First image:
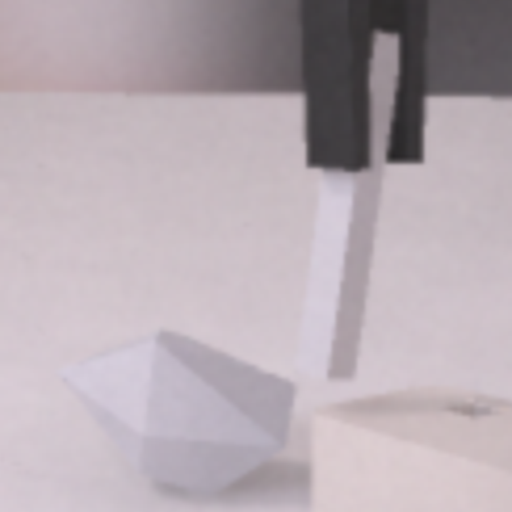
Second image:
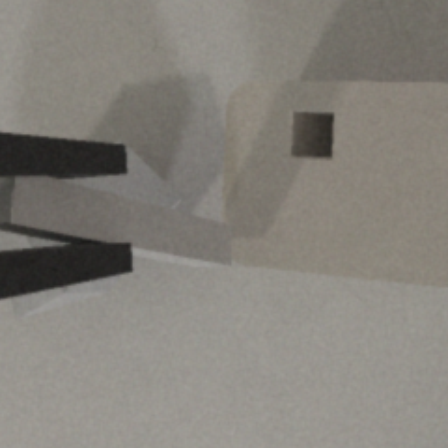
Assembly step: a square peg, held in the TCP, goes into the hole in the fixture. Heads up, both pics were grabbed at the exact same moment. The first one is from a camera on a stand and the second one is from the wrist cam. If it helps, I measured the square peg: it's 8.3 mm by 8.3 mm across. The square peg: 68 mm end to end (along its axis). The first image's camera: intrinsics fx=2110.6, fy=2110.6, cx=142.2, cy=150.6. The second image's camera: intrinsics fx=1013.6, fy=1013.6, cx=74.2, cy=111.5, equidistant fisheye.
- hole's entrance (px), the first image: [473, 409]
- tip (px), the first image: [324, 376]
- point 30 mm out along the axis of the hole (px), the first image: [477, 258]
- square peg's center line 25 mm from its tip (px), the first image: [342, 250]
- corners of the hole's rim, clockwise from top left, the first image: [440, 408], [473, 401], [507, 410], [474, 417]
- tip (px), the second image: [214, 246]
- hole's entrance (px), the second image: [311, 134]
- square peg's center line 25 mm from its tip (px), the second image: [147, 231]
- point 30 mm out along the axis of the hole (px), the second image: [240, 130]
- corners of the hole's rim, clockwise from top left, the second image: [292, 111], [333, 112], [331, 158], [290, 156]
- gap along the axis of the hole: 6.5 mm
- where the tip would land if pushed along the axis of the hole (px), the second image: [229, 243]
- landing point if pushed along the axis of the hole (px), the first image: [324, 408]
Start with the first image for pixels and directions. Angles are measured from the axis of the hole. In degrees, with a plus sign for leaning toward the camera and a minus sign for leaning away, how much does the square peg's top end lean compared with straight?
-7.2°
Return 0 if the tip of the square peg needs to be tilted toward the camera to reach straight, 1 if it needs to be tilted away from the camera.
1
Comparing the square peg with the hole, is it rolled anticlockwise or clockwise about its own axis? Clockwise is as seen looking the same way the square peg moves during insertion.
anticlockwise
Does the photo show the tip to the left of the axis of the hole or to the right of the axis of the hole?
left
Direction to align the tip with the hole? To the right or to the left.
right
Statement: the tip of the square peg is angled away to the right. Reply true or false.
false
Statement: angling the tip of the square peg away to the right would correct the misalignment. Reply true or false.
true
